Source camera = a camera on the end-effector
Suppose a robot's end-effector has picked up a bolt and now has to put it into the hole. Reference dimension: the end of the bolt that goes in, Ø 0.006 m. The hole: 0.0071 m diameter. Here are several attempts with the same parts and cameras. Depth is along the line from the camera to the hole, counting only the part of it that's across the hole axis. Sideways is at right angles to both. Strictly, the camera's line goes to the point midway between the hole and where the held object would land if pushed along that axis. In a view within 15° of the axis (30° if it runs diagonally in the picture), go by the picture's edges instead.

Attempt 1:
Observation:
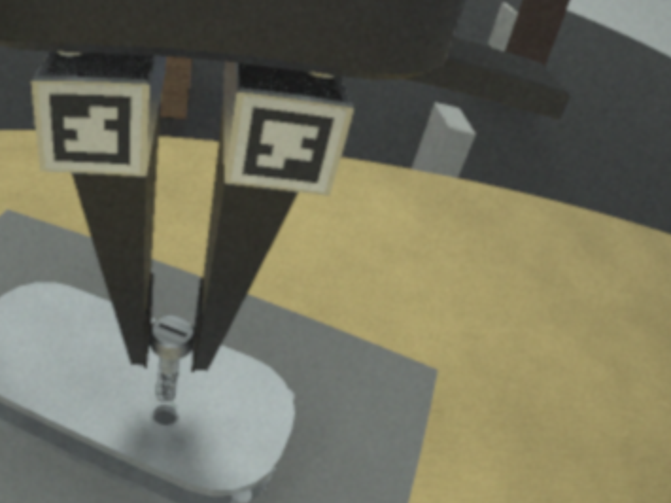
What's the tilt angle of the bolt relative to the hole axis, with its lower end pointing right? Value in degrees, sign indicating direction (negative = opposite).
-1
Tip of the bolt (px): [165, 395]
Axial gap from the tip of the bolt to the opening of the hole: 2 mm

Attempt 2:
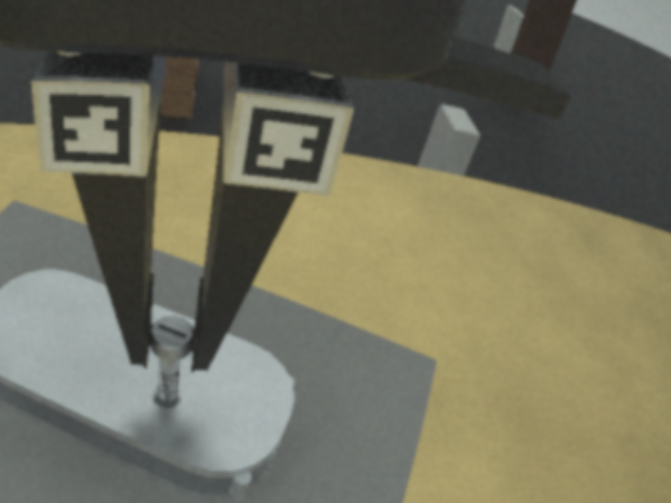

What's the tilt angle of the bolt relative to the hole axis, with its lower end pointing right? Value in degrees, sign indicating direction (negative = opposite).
0
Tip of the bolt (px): [167, 392]
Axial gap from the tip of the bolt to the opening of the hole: 2 mm

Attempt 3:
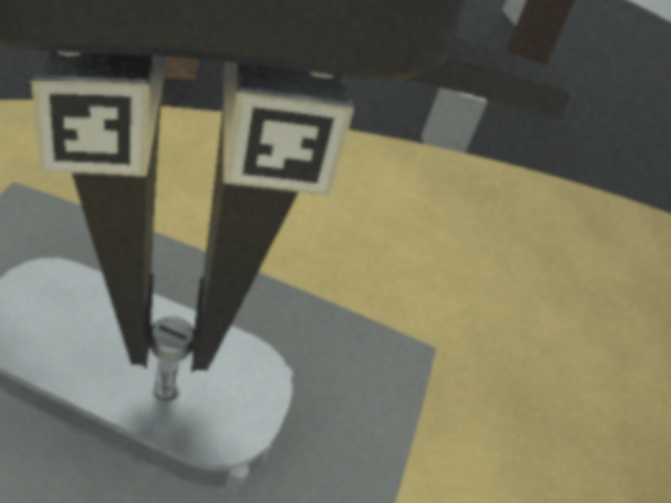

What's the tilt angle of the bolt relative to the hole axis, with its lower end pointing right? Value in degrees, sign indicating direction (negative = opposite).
-2
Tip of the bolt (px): [164, 389]
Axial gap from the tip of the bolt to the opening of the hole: 2 mm

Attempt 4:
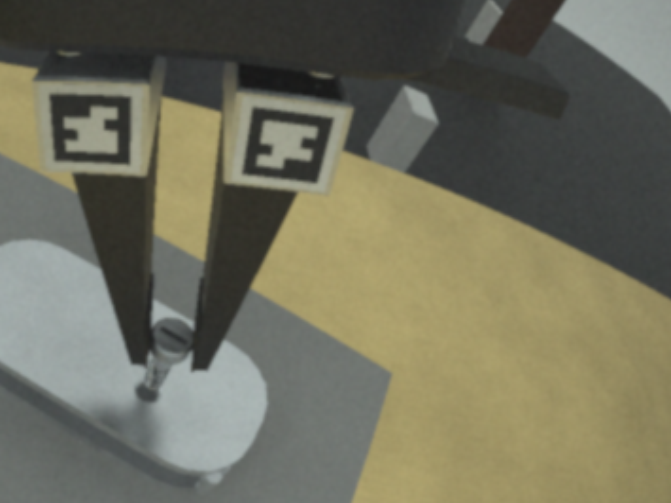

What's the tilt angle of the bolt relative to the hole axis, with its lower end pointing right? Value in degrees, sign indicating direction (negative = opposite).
0
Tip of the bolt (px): [153, 380]
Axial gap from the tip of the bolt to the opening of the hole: 6 mm

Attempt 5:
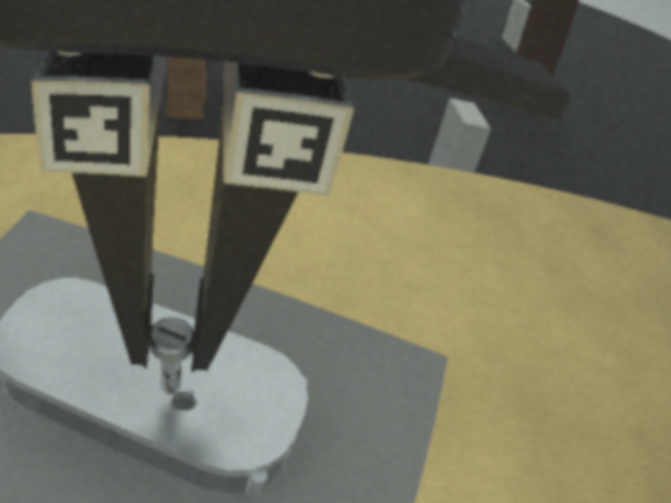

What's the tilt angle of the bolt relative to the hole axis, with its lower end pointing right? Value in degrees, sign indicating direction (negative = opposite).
0
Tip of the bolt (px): [170, 386]
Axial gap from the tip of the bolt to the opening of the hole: 7 mm

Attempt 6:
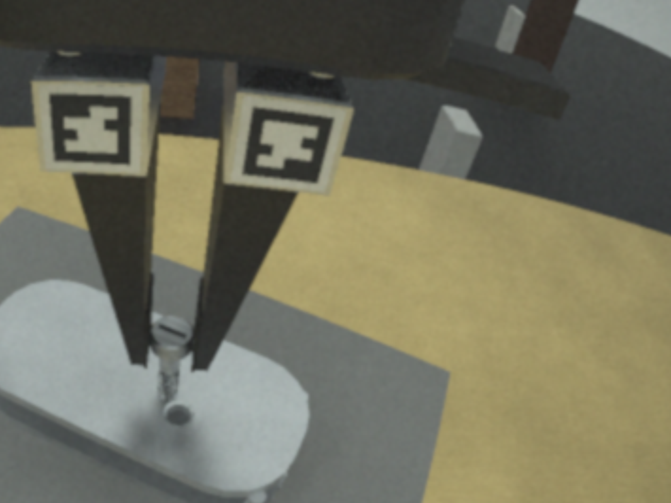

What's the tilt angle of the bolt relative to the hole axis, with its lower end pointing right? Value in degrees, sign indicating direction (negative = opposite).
0
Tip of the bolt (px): [167, 392]
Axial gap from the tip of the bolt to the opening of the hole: 0 mm

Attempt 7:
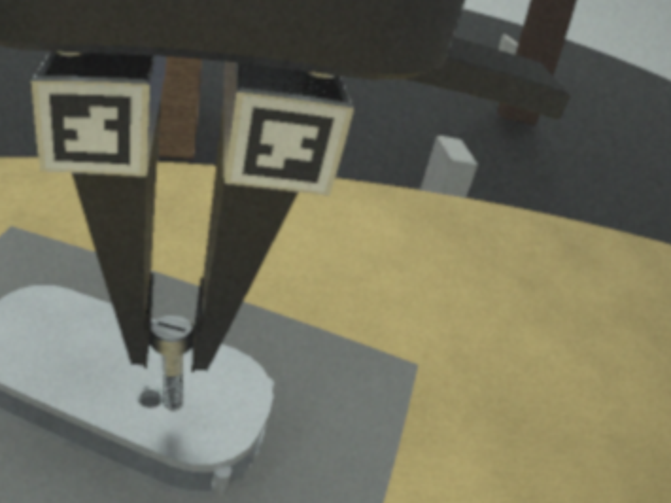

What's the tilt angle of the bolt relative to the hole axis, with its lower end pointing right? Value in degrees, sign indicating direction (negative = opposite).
3
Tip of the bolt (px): [173, 404]
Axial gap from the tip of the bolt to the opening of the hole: 9 mm

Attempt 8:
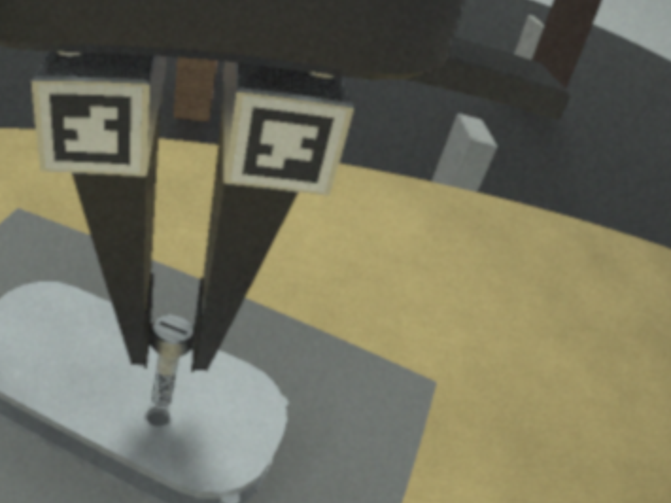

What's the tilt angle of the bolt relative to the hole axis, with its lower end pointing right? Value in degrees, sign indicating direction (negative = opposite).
-4
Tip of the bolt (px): [161, 401]
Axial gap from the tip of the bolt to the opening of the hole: 5 mm
